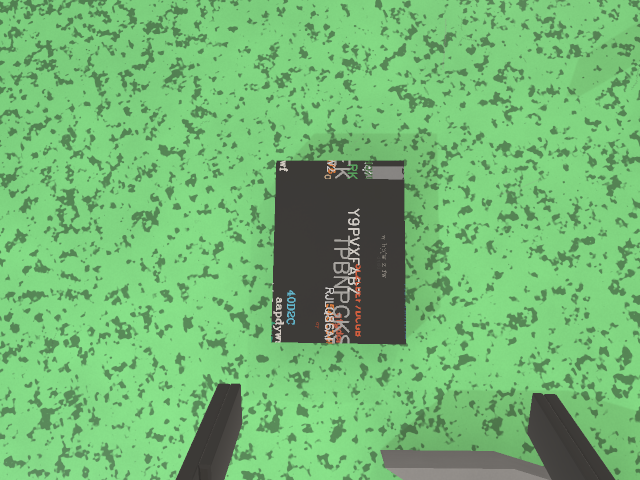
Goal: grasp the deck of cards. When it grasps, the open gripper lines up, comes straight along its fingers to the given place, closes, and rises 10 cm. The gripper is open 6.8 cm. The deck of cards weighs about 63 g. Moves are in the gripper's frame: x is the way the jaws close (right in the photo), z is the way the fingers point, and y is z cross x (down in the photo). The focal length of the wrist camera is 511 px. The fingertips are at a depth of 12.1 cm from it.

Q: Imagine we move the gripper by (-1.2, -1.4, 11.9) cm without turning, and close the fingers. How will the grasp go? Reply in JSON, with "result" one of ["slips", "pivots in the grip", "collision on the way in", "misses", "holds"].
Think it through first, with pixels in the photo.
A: Open fingertips: (265, 224) and (415, 227)
Their height above the table: 1.3 cm
Way in: clear.
The fingers overlap it by 0.6 cm from their tips.
Width at the pads: 5.8 cm
Once gripped, the pads press on it head-on.
Weight: about 63 g
Center of mass: (339, 251)
The pads can hold that.
Answer: {"result": "holds"}

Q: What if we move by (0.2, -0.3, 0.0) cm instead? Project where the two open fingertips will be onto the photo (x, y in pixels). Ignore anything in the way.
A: (250, 393) and (539, 403)

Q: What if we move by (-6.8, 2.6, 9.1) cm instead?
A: (129, 327) and (286, 332)

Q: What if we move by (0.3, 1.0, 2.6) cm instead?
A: (269, 383) and (504, 390)

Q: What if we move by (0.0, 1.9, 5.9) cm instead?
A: (276, 354) and (466, 360)

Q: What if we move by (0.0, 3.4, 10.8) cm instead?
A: (290, 331) and (439, 335)

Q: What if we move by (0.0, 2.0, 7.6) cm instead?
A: (281, 336) and (456, 341)

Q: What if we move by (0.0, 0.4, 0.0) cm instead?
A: (242, 416) and (527, 426)
